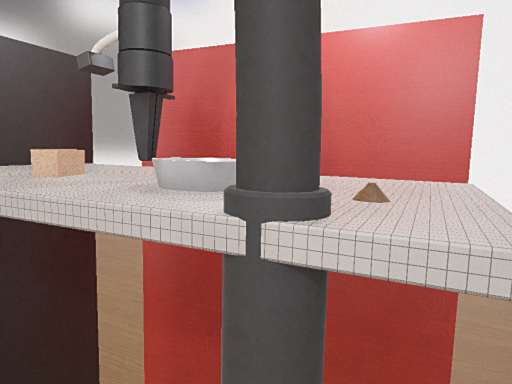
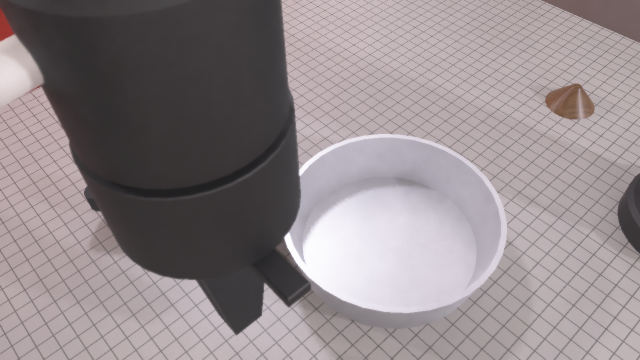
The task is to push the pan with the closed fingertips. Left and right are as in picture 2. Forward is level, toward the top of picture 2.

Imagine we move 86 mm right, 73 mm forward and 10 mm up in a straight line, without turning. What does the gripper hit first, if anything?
The pan
